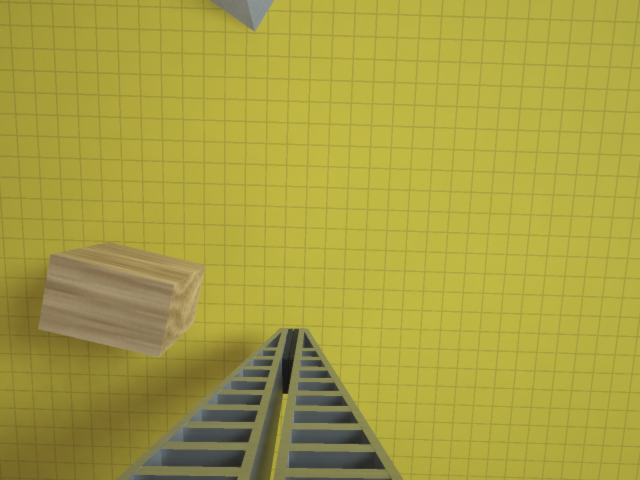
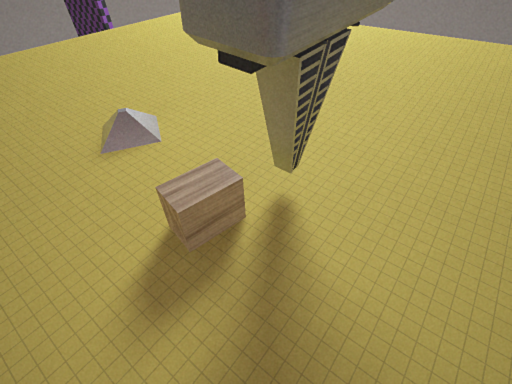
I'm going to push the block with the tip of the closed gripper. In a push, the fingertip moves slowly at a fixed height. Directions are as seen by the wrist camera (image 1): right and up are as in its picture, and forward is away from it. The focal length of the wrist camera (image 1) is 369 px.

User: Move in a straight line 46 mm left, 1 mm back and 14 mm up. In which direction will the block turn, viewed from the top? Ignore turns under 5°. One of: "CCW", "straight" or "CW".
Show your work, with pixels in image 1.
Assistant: The push goes from [293, 343] to [172, 309].
In image 1, it goes mostly left.
The center of mass is at [131, 293].
The push's line passes through the center of mass.
Pushing left, through the center of mass, slides it with almost no turn.
Answer: straight
